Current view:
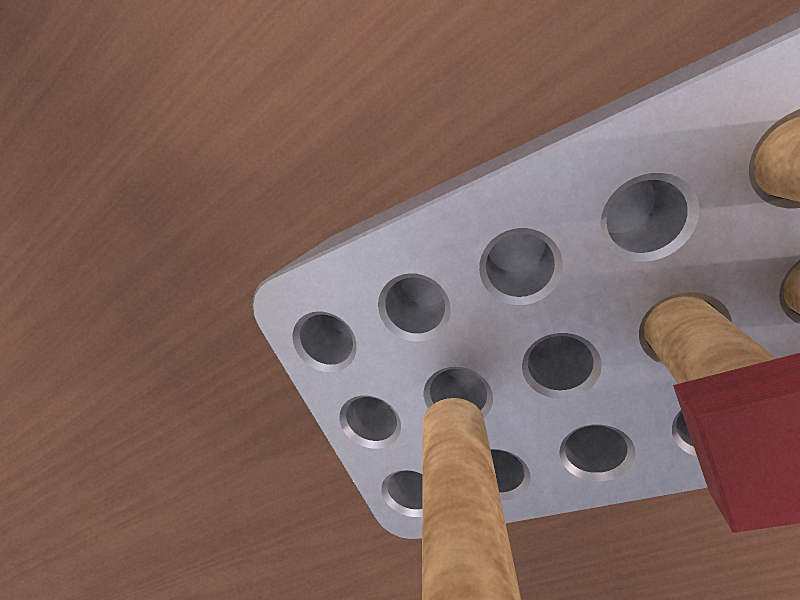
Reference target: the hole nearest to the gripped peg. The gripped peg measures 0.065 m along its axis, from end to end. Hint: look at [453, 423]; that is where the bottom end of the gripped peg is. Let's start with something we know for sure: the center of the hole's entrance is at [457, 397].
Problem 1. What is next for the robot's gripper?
Tilt the gripped peg's back end 9° left, pivoting on its tip. Then push it straight in.
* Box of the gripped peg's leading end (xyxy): [422, 398, 484, 448]
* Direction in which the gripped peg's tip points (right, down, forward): [0.05, -0.38, 0.92]
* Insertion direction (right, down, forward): [0.20, -0.36, 0.91]
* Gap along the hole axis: 12 mm
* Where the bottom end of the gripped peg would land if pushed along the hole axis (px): [457, 396]
